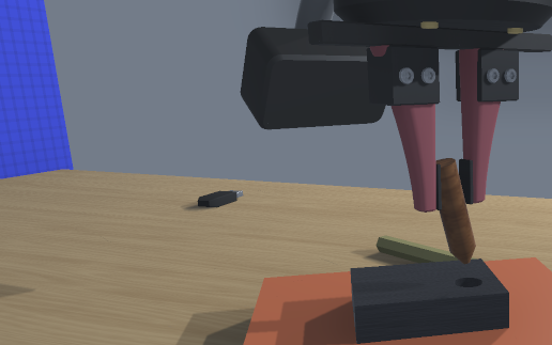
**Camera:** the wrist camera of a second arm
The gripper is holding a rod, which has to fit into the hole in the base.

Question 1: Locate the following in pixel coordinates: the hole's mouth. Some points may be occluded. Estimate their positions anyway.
(468, 282)
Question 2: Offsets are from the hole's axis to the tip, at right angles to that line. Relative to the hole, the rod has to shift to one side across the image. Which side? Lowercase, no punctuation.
right
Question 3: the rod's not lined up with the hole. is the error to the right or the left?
to the left
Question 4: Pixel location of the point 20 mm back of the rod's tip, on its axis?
(453, 212)
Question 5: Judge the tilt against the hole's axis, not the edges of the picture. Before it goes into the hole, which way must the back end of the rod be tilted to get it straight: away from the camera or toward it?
The back end must be tilted 10° away from the camera.
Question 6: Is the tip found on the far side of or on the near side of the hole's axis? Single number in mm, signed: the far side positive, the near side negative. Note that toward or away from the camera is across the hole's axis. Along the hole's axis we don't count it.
-1.0
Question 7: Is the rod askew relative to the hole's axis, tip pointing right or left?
right
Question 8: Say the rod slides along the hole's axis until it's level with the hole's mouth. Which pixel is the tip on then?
(466, 283)
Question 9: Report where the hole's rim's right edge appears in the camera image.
(482, 282)
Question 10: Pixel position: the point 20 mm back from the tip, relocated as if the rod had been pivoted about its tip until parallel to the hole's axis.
(466, 208)
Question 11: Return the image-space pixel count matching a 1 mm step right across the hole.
2.7
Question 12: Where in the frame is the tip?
(466, 262)
